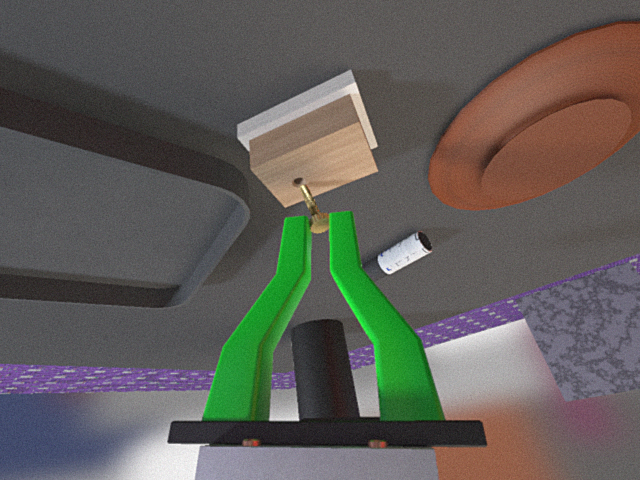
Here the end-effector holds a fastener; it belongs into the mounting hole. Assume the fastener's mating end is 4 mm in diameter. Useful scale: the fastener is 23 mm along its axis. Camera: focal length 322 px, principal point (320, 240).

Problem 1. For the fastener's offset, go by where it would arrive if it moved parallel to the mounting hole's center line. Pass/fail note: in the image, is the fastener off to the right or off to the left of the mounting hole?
Off to the right

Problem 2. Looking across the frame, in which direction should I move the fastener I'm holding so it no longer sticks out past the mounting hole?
To the left.

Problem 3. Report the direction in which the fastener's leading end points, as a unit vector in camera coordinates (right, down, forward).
[-0.35, -0.77, 0.53]

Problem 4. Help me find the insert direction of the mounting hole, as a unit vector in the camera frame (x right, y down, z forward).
[-0.15, -0.84, 0.52]

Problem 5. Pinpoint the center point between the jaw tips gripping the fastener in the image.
(320, 220)

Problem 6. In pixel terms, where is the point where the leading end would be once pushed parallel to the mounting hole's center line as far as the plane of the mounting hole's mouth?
(303, 184)

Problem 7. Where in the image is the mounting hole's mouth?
(299, 182)

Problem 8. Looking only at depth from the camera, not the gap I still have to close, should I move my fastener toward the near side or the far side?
Toward the near side.

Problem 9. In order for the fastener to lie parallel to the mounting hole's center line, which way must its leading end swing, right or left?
Right

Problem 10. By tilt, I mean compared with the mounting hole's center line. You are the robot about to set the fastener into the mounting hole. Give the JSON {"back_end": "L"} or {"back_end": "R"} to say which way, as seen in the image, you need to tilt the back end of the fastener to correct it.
{"back_end": "L"}

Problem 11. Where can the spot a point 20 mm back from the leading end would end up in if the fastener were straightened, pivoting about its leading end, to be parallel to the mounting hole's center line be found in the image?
(309, 224)

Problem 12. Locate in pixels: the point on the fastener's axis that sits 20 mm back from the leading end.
(319, 220)
